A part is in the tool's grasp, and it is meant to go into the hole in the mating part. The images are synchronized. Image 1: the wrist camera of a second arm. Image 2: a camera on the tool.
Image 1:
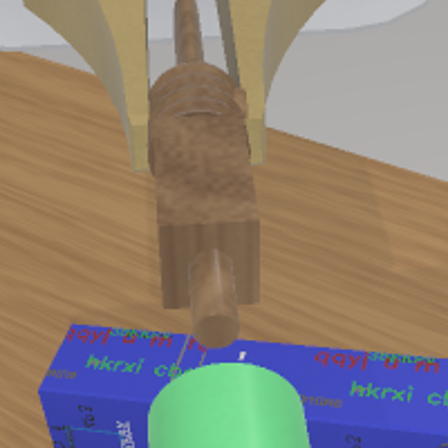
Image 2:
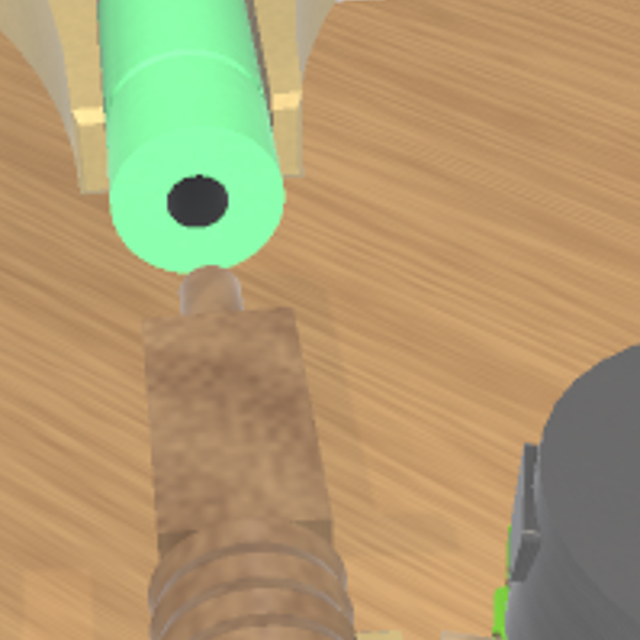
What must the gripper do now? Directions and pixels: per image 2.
It's lined up and straight, so guide it straight in.

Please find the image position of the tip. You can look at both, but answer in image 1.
(216, 331)

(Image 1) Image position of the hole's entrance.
(225, 419)

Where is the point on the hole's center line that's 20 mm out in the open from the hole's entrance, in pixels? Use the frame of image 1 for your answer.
(209, 268)

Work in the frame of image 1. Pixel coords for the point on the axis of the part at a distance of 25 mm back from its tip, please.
(201, 174)

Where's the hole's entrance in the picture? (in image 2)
(197, 202)

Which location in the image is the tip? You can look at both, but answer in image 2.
(209, 289)

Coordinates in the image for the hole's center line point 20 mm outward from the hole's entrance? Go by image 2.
(221, 372)

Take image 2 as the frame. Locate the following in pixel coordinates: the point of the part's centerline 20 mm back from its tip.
(234, 488)

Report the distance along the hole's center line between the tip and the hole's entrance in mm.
11 mm

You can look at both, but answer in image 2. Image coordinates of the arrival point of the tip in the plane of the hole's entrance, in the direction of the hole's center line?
(197, 202)

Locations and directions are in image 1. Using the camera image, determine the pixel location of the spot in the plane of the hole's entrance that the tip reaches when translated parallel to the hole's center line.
(225, 419)

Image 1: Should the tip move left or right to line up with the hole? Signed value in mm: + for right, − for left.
0
